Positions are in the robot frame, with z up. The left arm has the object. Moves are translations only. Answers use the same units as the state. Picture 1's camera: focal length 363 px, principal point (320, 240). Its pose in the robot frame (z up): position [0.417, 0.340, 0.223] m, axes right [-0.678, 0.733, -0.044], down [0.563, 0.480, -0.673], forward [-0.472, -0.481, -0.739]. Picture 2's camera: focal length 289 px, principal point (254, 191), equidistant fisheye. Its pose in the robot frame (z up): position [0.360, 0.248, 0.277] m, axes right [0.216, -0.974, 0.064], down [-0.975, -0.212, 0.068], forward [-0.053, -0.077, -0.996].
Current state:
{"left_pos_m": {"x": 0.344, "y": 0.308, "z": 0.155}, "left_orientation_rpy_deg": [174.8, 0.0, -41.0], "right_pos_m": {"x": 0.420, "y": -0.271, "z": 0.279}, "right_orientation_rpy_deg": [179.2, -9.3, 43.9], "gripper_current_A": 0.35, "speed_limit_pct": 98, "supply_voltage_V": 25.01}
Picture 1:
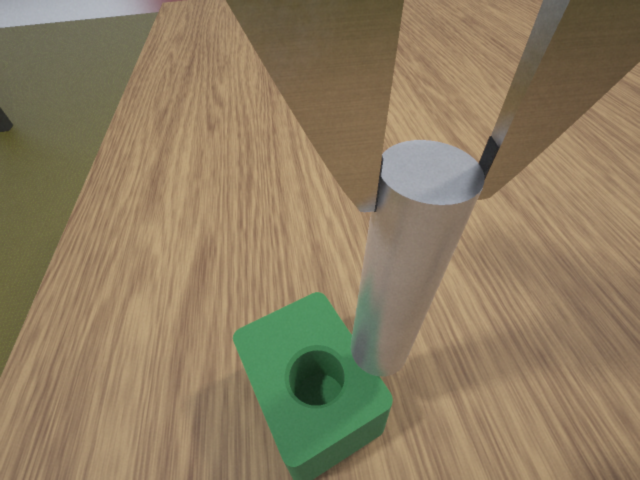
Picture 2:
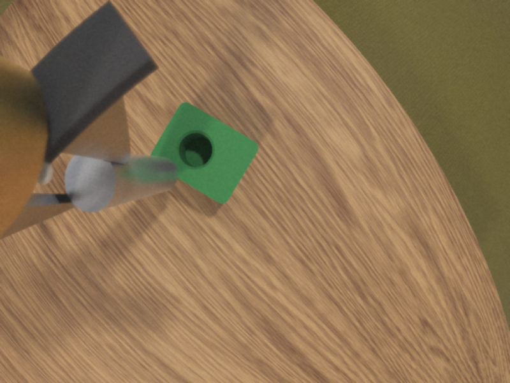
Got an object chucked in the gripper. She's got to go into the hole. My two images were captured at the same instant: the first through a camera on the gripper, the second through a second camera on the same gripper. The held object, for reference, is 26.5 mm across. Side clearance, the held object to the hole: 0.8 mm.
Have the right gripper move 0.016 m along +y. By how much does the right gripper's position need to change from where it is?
{"x": 0.000, "y": 0.016, "z": 0.000}

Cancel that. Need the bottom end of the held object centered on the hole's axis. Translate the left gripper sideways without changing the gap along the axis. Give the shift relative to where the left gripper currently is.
{"x": 0.024, "y": -0.019, "z": 0.000}
